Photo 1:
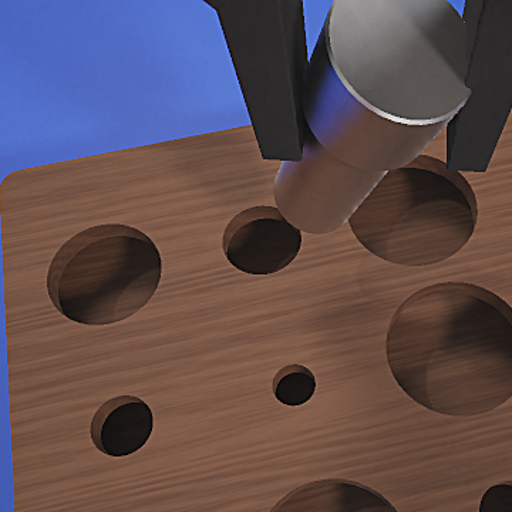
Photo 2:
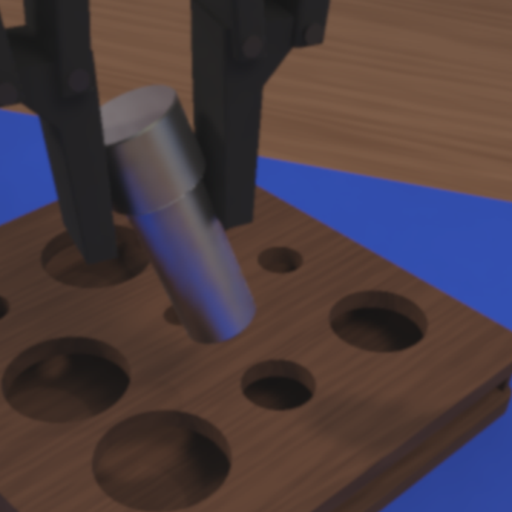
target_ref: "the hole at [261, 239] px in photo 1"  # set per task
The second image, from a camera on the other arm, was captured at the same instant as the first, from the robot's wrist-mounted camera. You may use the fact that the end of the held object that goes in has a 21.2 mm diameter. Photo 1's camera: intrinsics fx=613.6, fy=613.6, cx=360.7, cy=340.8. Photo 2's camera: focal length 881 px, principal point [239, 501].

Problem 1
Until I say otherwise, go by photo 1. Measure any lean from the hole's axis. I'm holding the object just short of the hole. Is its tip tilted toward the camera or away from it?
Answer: Away from the camera.
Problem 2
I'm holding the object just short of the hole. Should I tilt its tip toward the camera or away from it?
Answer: Toward the camera.
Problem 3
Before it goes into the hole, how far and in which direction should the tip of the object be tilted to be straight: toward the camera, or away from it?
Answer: 15° toward the camera
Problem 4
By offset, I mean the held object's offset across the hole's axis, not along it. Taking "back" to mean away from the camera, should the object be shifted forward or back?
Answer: back
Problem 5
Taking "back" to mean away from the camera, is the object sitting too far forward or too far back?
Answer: too far forward
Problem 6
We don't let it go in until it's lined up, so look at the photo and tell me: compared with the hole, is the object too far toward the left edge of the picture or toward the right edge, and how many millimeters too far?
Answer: Toward the right edge, 16.3 mm
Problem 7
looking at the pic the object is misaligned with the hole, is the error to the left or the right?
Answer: to the right
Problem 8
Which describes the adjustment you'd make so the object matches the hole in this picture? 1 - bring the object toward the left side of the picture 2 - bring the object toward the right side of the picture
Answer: 1
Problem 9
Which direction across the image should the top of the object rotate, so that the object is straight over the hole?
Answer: Left
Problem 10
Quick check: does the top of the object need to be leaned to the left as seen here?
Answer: Yes.
